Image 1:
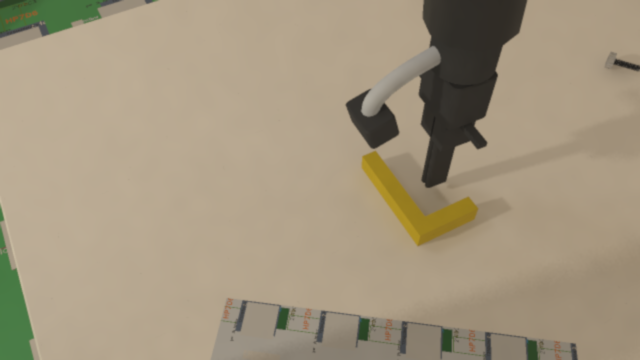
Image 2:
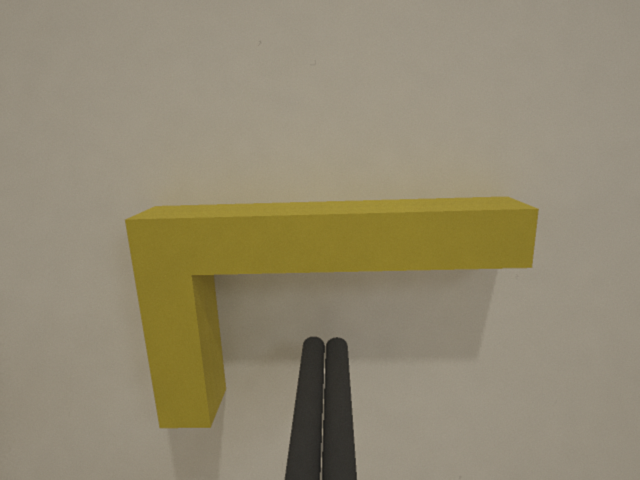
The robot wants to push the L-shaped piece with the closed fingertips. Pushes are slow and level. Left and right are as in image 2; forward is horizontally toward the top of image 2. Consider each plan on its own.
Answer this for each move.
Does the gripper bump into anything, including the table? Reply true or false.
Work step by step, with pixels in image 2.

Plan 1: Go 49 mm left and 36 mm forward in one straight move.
Path of the gripper's tip: (324, 369) to (153, 256)
Height above the table: 12 mm to 12 mm
After 35 mm, a finger hits the L-shaped piece at (199, 342).
Answer: true

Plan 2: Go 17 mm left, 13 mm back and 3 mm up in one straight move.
Path of the gripper's tip: (324, 369) to (269, 412)
Height above the table: 12 mm to 15 mm
Nothing is in the way.
Answer: false
